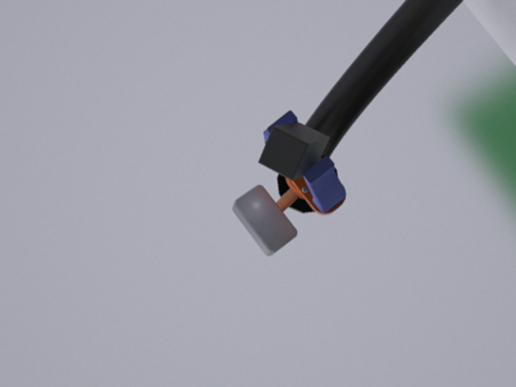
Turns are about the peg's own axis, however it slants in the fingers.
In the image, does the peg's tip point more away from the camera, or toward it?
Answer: toward

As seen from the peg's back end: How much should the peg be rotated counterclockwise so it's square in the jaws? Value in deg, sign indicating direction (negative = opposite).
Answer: 24
